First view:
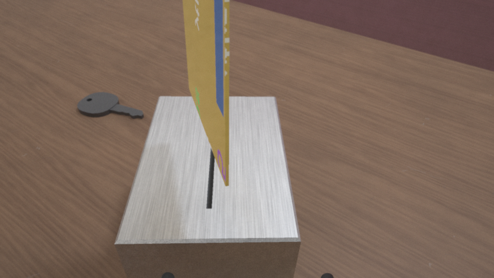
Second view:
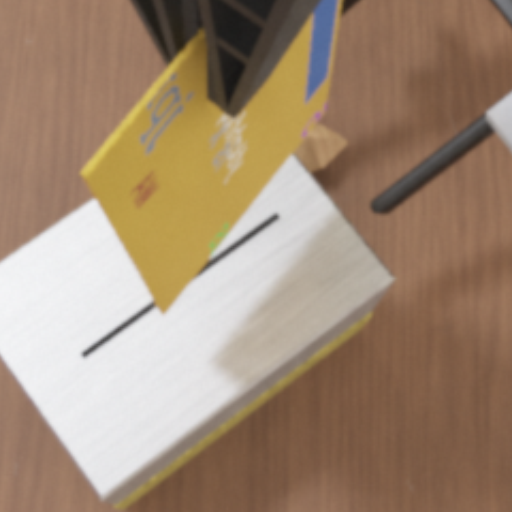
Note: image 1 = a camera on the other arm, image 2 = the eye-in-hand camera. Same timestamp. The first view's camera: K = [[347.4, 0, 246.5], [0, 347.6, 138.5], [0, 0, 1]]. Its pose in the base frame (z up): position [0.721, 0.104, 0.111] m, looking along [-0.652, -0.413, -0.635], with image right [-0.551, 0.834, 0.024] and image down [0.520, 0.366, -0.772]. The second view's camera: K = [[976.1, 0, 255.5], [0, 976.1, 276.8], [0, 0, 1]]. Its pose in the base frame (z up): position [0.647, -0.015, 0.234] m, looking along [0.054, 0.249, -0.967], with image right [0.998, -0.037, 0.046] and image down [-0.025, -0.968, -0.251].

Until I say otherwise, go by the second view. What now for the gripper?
Tilt the held card's top 3° to the right, pivoting on its tip. Twist it 15° clockwise, as seen from its top. Shift the held card 13 mm to the left and 9 mm nearer to the camera. Then slide it straight in.
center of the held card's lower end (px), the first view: (205, 128)
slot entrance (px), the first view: (212, 153)
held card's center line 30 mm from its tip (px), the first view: (200, 33)
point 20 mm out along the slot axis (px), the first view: (210, 111)
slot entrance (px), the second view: (182, 283)
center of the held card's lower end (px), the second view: (244, 210)
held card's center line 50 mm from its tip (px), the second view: (237, 117)
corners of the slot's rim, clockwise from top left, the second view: (81, 351), (274, 212), (279, 219), (85, 358)
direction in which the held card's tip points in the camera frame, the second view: [0.01, 0.22, 0.98]
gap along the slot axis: 25 mm
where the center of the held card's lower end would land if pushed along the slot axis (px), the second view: (241, 245)
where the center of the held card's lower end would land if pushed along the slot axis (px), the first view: (208, 183)
